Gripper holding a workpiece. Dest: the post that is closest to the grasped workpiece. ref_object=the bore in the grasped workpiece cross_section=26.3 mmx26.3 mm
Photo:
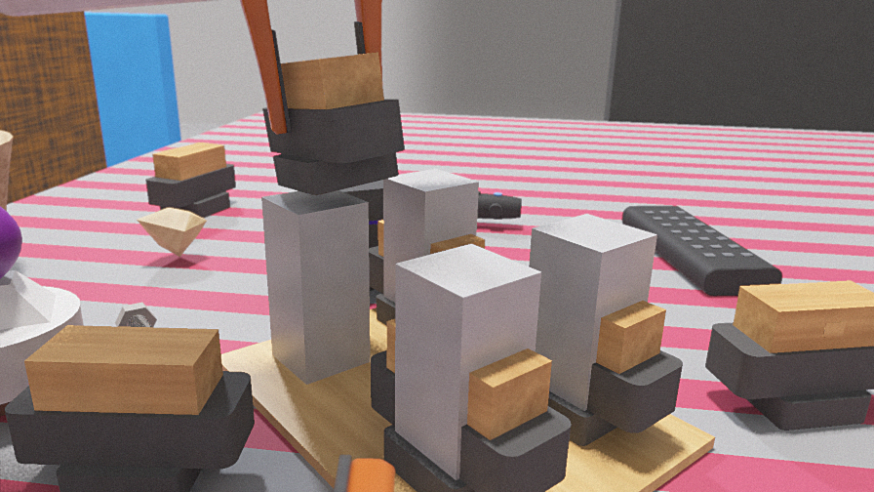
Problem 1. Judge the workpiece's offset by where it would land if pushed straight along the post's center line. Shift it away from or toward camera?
Toward
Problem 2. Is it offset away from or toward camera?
Away
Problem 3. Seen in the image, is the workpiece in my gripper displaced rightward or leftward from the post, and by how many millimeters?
Rightward, 7.8 mm
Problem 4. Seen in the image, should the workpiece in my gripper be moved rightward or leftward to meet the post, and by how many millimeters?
Leftward, 7.8 mm
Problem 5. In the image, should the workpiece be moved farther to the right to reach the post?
No
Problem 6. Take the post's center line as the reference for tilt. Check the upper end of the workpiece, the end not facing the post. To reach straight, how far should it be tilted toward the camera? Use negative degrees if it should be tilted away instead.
4°
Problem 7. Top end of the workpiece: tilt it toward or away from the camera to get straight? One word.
toward
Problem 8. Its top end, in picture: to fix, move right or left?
right
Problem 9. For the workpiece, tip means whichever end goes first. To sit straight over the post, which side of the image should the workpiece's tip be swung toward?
Left
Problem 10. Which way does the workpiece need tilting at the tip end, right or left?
Left
